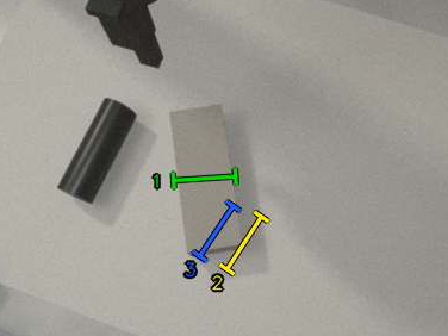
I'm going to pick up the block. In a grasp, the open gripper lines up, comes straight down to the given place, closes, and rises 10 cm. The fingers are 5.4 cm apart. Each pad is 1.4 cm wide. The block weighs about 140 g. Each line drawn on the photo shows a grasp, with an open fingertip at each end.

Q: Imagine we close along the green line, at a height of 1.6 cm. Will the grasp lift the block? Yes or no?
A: Yes
